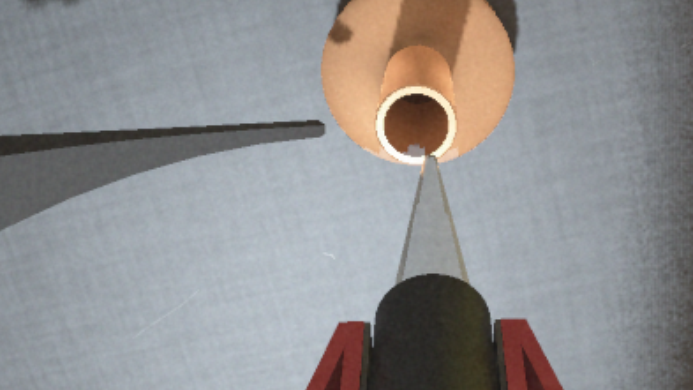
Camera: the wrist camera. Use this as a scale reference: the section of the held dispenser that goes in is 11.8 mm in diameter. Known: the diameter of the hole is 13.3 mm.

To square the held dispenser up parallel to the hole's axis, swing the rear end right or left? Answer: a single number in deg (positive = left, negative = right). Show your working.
Tip at [430, 160]
50 mm back along its center line: [432, 312]
If it were straight, that would be at [432, 264]
The difference has a component of 0.8 px right
At about 7.67 px/mm, that's 0.8 / 7.67 = 0.1 mm
Its rear end leans asin(0.1 / 50) = 0° that way
Answer: 0

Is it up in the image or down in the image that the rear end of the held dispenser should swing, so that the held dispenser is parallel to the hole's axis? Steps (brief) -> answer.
Tip at [430, 160]
50 mm back along its center line: [432, 312]
If it were straight, that would be at [432, 264]
The difference has a component of 49.8 px down in the image
At about 7.06 px/mm, that's 49.8 / 7.06 = 7.1 mm
Its rear end leans asin(7.1 / 50) = 8° that way, so its tip points up in the image
Answer: up

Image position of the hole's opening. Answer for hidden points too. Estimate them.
[416, 125]

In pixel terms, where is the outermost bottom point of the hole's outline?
[416, 157]

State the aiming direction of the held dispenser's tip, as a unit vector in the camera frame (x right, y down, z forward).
[0.02, -0.51, 0.86]

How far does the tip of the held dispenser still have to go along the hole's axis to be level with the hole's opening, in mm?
Unclear from nearly end-on: about 16 to 37 mm. A side view would help.

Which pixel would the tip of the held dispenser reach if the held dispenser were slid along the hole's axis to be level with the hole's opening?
[429, 128]

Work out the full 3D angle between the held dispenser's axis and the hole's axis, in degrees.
8°
